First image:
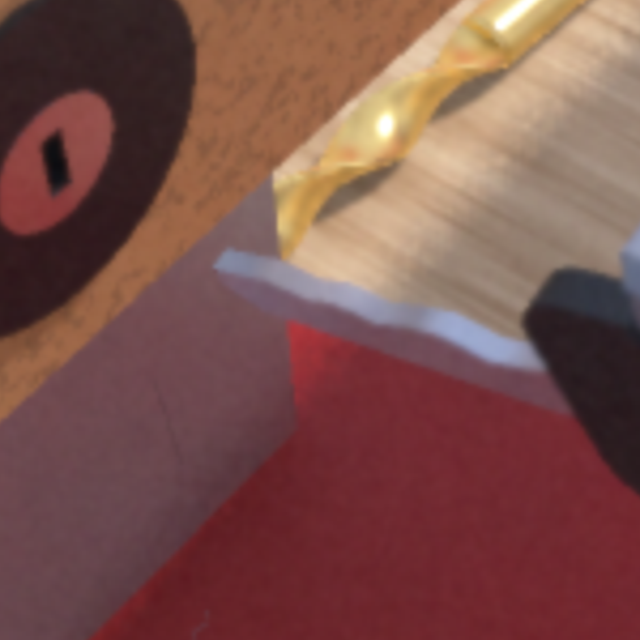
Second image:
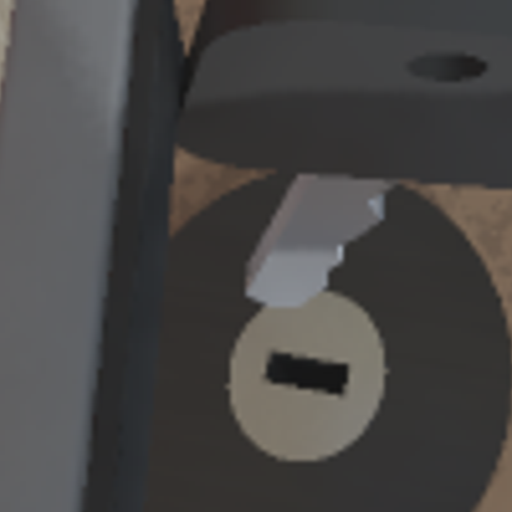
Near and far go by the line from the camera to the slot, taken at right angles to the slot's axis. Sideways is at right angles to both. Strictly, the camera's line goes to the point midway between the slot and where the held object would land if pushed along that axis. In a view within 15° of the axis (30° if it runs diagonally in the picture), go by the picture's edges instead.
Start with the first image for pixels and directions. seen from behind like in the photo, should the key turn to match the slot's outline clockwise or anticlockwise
clockwise

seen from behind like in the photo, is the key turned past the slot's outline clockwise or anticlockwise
anticlockwise

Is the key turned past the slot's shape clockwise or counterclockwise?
counterclockwise

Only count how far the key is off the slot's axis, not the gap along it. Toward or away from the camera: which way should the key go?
Away from the camera

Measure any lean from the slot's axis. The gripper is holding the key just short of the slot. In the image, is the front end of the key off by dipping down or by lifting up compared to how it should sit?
down

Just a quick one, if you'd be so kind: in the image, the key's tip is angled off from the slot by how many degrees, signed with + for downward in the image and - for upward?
+10.1°

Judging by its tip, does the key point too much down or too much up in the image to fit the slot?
down

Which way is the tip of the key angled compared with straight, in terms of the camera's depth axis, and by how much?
Away from the camera, 18.0°
